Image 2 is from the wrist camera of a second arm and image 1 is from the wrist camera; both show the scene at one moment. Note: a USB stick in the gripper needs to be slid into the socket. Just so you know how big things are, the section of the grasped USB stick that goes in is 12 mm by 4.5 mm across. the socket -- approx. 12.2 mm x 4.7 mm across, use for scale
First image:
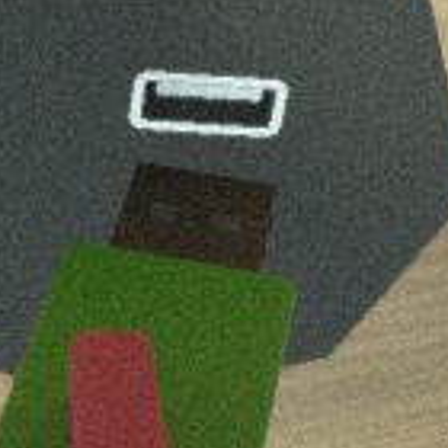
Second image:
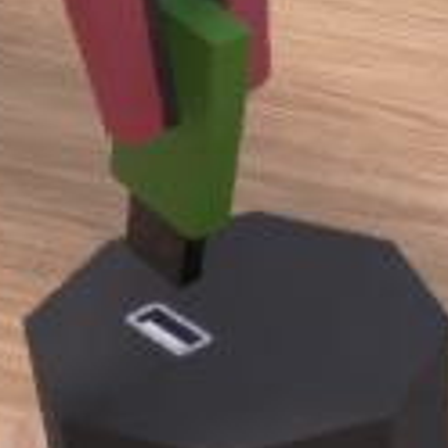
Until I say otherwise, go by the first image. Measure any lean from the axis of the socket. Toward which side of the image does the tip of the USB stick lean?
Right

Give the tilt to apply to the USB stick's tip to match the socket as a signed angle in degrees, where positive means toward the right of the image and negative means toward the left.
-13°

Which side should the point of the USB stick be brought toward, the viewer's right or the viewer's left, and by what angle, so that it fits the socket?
The viewer's left, 13°

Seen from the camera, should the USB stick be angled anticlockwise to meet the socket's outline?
No

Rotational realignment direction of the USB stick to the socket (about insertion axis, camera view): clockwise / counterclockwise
clockwise

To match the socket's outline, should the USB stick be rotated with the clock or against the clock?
with

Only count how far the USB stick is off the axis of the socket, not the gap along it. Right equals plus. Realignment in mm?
0.9 mm
